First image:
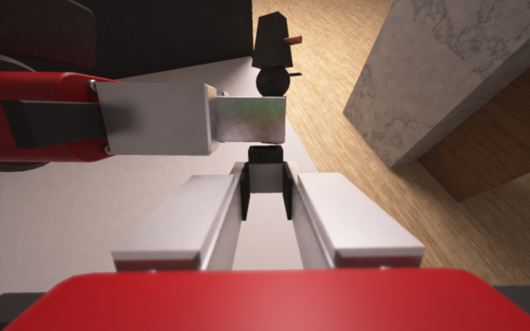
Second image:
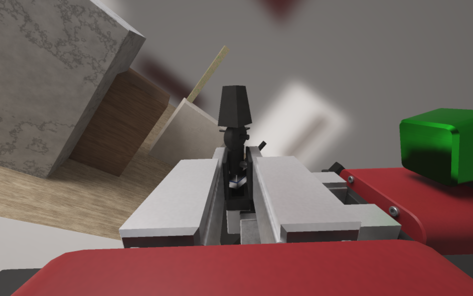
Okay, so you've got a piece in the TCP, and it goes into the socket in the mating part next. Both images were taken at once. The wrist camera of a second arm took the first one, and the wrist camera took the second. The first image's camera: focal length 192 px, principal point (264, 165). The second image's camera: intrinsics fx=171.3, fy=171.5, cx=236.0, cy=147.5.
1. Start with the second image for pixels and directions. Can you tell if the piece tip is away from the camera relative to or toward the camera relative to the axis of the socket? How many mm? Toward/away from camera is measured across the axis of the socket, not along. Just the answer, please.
Away, 3.8 mm

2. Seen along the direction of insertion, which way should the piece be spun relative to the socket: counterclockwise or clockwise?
It should be spun counterclockwise.

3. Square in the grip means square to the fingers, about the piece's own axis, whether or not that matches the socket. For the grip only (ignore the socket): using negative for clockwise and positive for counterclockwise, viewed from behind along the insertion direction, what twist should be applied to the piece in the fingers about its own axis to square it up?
32°

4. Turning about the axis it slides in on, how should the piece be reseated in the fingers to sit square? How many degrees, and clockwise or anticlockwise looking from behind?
32 degrees anticlockwise

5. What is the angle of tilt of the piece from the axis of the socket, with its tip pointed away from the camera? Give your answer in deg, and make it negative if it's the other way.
0

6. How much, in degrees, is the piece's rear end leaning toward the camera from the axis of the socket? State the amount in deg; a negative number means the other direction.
0
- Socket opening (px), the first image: (265, 147)
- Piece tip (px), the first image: (272, 143)
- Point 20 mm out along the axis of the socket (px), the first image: (264, 108)
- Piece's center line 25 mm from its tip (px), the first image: (272, 92)
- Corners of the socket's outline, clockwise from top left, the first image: (254, 146), (276, 145), (277, 148), (253, 149)
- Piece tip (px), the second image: (237, 183)
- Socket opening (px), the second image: (237, 190)
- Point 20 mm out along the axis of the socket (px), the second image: (236, 159)
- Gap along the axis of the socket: 2.3 mm
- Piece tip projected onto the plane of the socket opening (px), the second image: (237, 187)
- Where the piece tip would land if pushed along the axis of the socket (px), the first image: (272, 147)

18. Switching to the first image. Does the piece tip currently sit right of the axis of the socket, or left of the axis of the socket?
Right

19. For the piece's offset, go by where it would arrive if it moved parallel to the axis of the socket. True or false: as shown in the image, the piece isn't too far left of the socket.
True
